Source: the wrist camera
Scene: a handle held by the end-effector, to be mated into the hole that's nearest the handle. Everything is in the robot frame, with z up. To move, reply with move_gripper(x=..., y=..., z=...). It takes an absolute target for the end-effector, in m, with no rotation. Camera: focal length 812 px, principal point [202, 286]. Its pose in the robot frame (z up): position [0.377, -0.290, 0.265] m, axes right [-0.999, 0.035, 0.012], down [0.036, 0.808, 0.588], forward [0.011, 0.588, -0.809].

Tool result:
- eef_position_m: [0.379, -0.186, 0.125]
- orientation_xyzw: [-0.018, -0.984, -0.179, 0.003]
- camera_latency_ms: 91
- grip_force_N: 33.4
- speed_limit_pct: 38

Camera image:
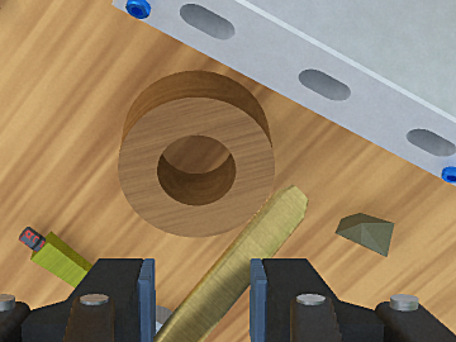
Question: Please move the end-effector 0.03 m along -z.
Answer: move_gripper(x=0.379, y=-0.186, z=0.095)

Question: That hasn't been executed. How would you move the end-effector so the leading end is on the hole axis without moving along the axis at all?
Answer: move_gripper(x=0.380, y=-0.183, z=0.123)
